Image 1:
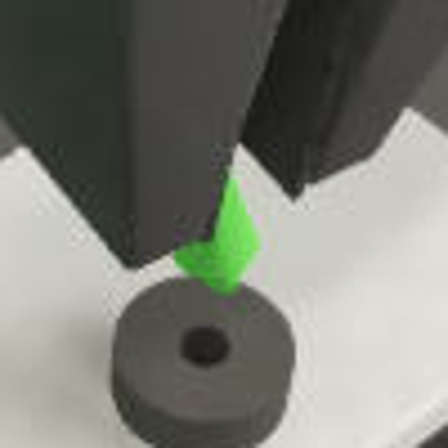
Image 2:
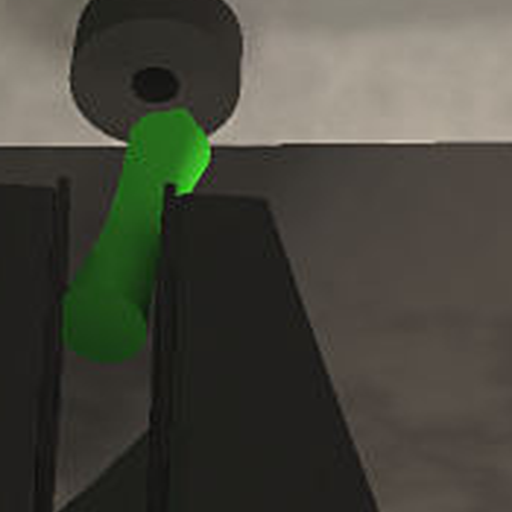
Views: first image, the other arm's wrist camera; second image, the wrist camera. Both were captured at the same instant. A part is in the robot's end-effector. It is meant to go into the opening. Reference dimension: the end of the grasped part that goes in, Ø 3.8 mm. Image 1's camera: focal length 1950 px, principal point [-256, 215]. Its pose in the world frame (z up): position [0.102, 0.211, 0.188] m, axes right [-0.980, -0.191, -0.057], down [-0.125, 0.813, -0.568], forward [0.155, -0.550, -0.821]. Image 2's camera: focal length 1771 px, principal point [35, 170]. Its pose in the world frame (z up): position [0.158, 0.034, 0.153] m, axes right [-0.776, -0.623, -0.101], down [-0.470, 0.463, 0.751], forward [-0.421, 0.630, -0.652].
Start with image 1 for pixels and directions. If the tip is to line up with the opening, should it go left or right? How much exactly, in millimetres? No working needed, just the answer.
left, 1 mm
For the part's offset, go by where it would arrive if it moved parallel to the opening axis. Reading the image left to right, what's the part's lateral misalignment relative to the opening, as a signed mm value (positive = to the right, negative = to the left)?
+1 mm
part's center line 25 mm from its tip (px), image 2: [113, 288]
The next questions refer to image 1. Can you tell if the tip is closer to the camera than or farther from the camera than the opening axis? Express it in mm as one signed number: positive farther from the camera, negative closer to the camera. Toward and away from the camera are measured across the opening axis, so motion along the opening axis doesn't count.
3
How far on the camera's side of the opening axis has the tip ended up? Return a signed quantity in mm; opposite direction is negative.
-3
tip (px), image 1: [225, 286]
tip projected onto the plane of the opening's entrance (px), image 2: [184, 77]
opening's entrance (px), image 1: [204, 345]
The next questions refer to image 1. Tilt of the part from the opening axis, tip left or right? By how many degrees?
right, 13.5°
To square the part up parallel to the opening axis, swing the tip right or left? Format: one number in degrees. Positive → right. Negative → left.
-13.5
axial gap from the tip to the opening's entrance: 5 mm
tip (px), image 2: [181, 116]
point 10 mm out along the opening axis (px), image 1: [213, 274]
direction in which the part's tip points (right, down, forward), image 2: [0.27, -0.53, 0.80]
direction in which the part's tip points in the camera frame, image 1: [0.32, 0.65, 0.68]
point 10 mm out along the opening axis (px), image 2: [146, 163]
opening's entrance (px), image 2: [154, 85]
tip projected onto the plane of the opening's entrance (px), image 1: [220, 322]
